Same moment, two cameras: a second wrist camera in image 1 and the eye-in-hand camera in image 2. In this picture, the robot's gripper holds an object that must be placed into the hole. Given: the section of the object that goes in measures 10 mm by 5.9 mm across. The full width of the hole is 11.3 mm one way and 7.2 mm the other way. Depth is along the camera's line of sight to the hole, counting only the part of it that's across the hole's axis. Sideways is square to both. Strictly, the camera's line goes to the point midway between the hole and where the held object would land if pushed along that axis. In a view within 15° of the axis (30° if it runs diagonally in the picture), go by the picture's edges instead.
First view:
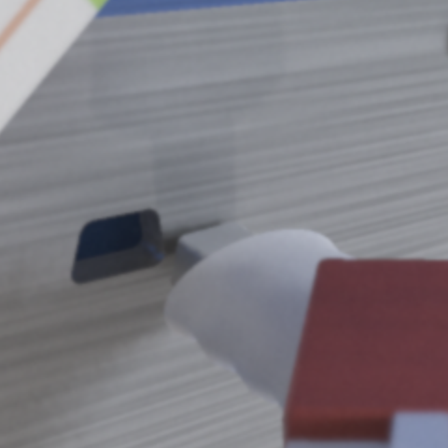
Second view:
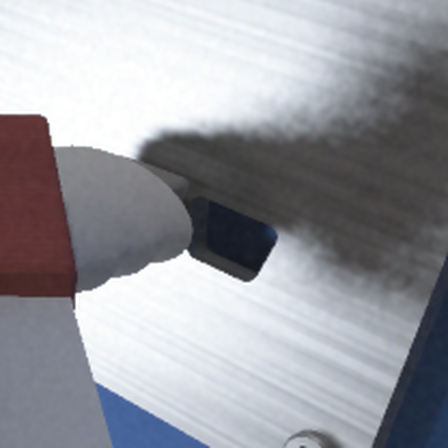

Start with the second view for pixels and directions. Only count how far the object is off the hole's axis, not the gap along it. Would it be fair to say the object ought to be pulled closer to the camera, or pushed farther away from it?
pulled

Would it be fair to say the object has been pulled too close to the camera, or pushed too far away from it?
pushed

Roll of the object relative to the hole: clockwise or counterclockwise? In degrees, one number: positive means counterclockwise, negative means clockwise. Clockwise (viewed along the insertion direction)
3

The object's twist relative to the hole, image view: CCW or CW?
CCW

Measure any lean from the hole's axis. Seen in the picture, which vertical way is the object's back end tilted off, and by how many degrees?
Down, 3°

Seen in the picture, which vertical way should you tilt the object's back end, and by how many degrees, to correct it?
Up, 3°

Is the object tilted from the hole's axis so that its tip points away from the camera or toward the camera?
toward

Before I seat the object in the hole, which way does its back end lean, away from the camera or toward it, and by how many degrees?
Away from the camera, by 2 degrees.
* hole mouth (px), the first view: x=119, y=245
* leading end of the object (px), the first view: x=207, y=251
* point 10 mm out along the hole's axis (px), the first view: x=173, y=290
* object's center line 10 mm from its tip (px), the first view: x=262, y=290
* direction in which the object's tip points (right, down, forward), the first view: [-0.67, -0.49, 0.55]
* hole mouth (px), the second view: x=226, y=240
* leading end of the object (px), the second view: x=150, y=190
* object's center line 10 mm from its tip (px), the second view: x=98, y=205
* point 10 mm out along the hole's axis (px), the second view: x=178, y=255
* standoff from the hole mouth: 1.4 mm
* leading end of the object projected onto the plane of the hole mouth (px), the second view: x=156, y=188
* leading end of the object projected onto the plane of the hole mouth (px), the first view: x=200, y=246
